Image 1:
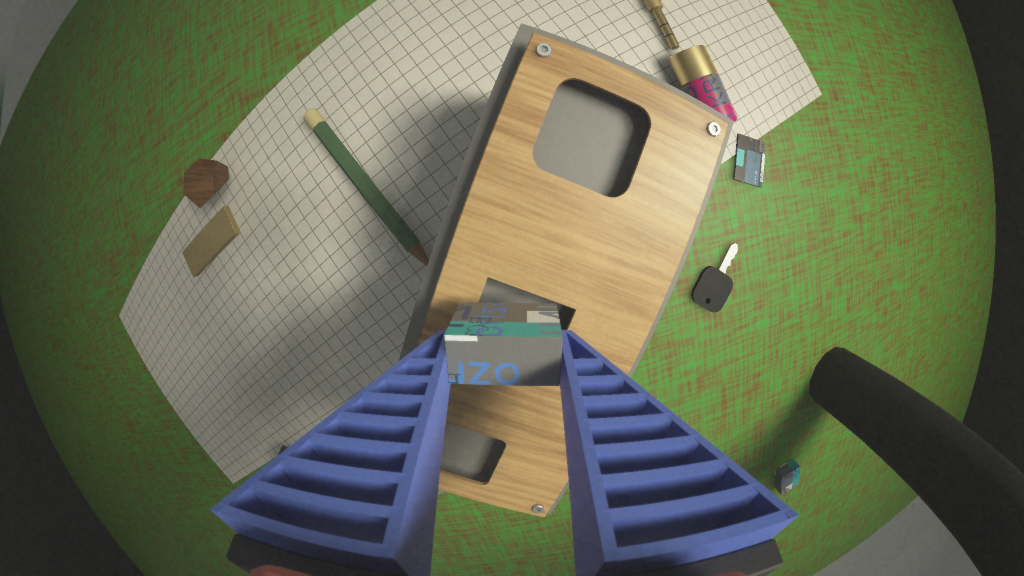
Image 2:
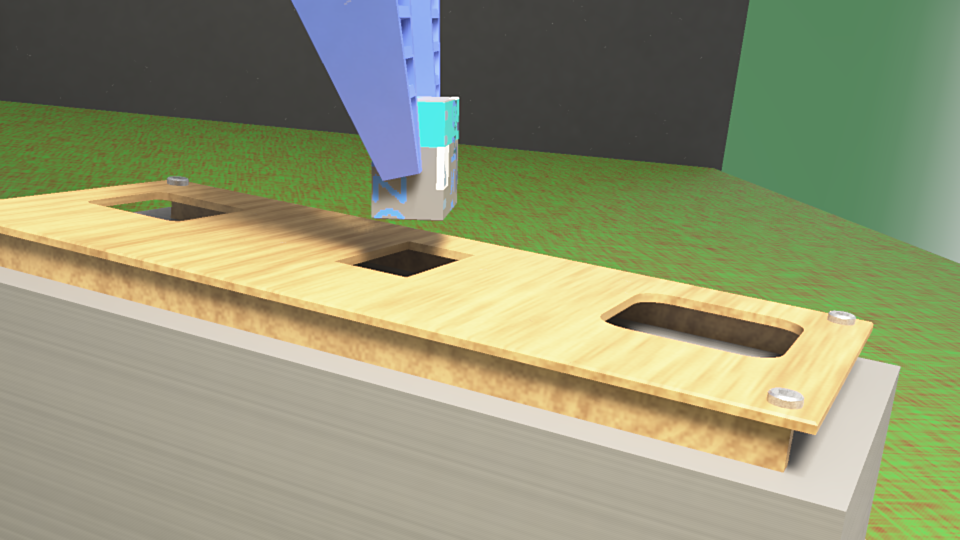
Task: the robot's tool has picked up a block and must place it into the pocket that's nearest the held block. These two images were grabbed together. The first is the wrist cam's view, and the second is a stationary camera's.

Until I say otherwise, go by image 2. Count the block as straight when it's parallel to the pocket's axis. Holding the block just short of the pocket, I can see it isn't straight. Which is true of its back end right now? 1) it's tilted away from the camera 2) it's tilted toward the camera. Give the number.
1

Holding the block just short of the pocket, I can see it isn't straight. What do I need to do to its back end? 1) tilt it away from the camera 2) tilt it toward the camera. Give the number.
2

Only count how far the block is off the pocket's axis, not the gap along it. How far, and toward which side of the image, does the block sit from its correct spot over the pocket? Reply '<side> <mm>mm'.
right 0.7mm

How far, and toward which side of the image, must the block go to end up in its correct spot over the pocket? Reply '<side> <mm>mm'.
left 0.7mm

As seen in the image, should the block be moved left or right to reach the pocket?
Left

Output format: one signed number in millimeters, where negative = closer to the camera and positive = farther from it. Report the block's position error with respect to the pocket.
4.8

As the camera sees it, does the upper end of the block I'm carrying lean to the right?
No

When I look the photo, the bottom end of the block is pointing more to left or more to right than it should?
right

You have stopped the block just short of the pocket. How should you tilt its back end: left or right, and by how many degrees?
Right, 5°
